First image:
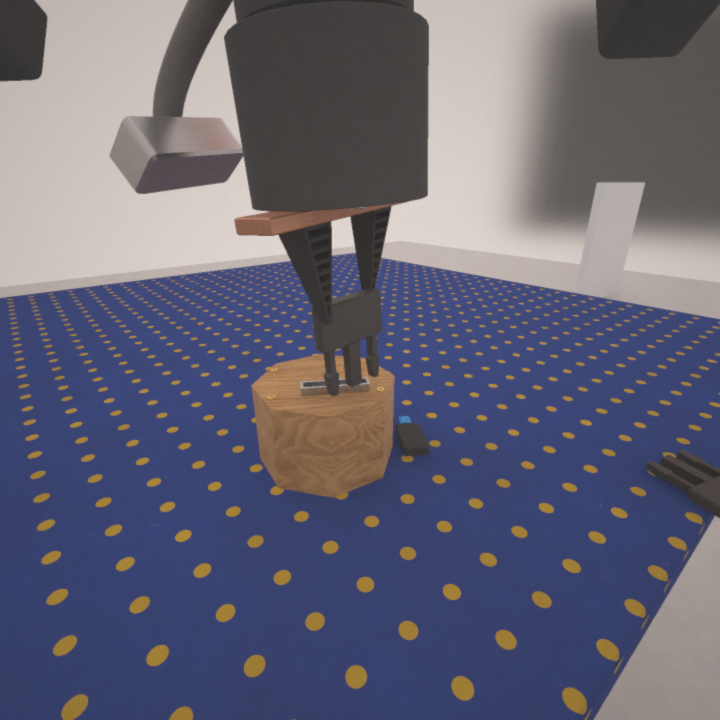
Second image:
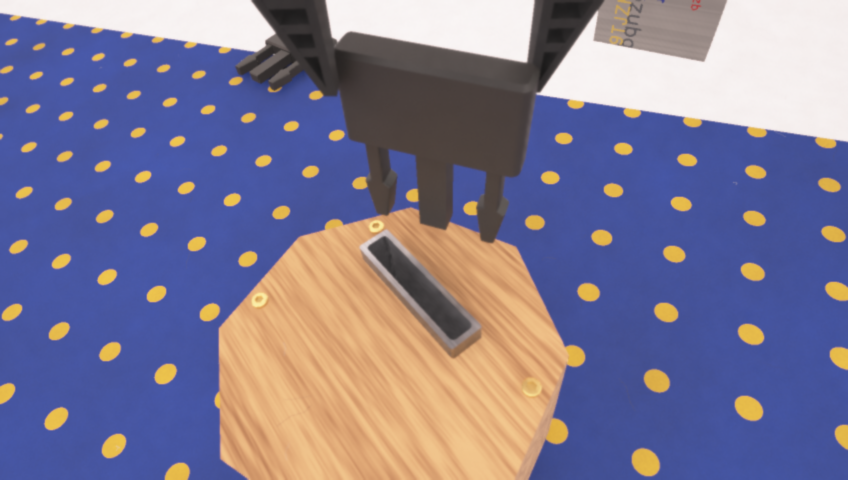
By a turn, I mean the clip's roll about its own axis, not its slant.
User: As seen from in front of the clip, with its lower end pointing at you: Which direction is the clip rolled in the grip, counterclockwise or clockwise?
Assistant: Counterclockwise
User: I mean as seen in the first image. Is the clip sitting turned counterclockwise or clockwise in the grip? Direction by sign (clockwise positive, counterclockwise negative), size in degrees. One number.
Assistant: 19
